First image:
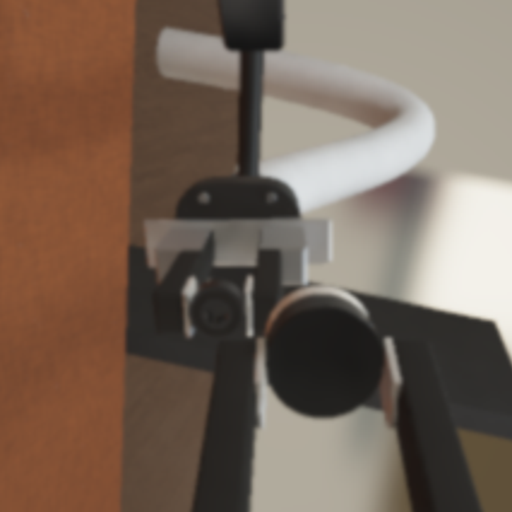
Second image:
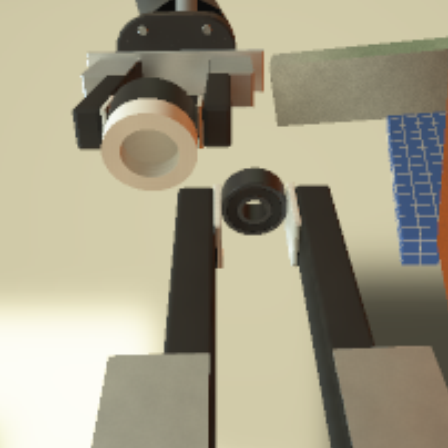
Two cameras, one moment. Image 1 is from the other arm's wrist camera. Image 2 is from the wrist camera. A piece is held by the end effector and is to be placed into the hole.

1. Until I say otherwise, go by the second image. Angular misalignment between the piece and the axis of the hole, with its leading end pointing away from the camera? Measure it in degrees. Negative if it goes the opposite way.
4.4
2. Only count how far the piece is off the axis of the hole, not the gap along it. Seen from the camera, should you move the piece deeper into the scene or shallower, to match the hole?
Deeper
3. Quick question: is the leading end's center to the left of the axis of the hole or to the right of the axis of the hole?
right
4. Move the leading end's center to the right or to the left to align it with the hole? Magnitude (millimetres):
33.4 mm left
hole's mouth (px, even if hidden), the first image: (318, 338)
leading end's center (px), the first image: (216, 314)
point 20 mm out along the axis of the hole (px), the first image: (314, 320)
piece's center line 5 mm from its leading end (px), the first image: (217, 309)
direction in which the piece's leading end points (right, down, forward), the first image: [0.01, 0.44, -0.90]
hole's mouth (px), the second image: (149, 154)
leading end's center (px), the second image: (253, 194)
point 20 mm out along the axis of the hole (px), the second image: (145, 191)
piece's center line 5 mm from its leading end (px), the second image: (253, 204)
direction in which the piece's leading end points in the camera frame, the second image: [-0.04, -0.62, 0.78]
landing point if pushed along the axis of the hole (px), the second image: (247, 147)
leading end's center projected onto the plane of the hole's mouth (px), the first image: (209, 335)
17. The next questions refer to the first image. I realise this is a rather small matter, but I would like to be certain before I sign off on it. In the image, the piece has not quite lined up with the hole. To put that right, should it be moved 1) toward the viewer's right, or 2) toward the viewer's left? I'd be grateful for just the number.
1
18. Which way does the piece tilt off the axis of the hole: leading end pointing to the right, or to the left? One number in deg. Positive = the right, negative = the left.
-0.9
